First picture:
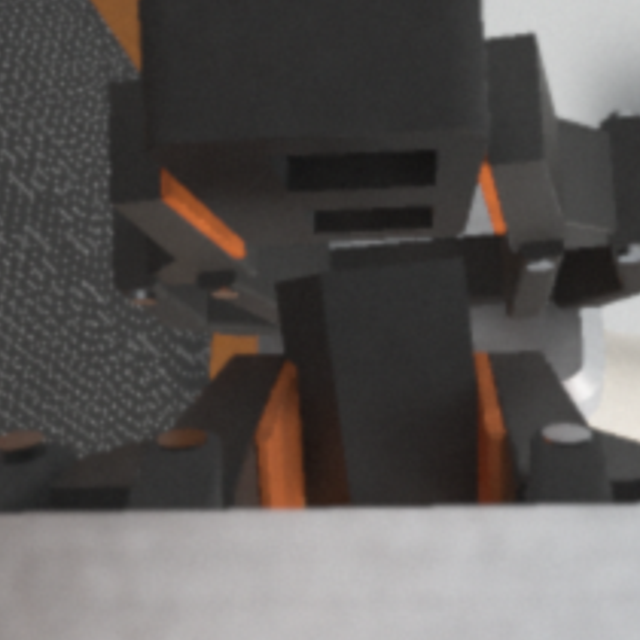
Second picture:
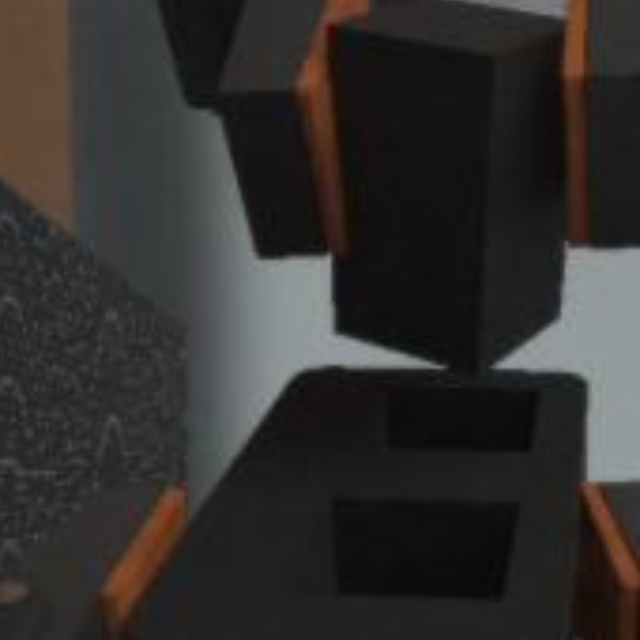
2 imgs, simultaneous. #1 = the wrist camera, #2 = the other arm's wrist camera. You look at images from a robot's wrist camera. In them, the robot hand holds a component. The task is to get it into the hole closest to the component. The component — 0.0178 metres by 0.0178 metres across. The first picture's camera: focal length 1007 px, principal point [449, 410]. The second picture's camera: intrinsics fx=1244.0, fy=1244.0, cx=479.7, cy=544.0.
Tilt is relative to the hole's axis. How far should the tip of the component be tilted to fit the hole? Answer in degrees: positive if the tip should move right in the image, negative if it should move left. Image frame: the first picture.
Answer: +4.5°
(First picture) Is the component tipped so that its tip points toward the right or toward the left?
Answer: Its tip points toward the left.
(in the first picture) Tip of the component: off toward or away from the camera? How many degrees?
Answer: Toward, 6.0°
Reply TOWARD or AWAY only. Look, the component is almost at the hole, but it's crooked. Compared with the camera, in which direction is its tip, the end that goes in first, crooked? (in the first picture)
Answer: TOWARD
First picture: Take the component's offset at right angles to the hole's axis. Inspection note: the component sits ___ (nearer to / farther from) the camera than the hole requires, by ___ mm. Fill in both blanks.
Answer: Farther from, 2 mm
